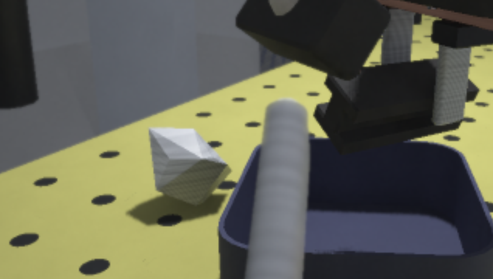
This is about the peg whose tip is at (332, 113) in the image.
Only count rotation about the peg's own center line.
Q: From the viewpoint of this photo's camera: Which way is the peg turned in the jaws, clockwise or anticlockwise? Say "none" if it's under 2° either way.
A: Clockwise
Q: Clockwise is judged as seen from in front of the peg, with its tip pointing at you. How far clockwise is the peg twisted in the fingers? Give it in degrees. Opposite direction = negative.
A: +25
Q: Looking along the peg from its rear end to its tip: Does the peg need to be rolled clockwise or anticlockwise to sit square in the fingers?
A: Clockwise
